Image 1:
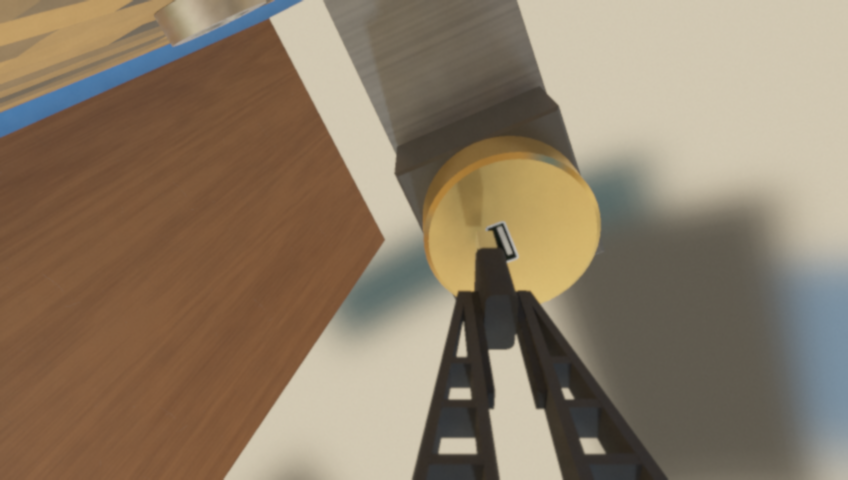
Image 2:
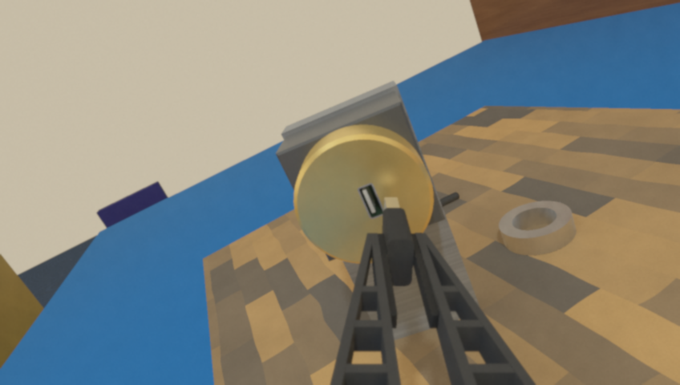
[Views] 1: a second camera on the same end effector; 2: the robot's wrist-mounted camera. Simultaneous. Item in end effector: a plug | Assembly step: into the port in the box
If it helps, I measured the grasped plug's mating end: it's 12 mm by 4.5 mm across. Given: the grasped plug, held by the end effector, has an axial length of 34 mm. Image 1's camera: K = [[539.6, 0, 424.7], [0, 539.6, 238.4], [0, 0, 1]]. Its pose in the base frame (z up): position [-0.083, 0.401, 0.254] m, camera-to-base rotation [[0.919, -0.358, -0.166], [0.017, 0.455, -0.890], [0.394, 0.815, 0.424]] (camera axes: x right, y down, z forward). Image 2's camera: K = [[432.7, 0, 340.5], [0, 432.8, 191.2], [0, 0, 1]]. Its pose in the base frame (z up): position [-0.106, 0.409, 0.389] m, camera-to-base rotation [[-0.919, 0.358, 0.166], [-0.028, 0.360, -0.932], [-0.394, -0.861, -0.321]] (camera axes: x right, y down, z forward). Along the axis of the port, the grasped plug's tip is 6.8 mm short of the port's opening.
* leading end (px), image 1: [483, 249]
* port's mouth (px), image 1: [502, 243]
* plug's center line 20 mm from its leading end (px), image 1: [492, 288]
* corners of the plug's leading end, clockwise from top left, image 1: [475, 230], [492, 230], [490, 268], [474, 268]
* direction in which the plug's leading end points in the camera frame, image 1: [-0.02, -0.46, 0.89]
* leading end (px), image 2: [390, 213]
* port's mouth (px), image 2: [371, 201]
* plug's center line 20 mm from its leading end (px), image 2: [395, 239]
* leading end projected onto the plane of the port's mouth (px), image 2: [388, 205]
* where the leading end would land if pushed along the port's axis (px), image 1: [480, 238]
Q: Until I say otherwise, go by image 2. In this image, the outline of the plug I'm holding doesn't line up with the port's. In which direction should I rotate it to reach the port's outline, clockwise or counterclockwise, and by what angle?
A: Counterclockwise, 23.1°.
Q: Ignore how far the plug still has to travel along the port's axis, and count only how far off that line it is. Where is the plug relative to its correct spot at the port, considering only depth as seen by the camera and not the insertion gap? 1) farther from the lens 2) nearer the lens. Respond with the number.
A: 1
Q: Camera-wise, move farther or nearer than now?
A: Nearer
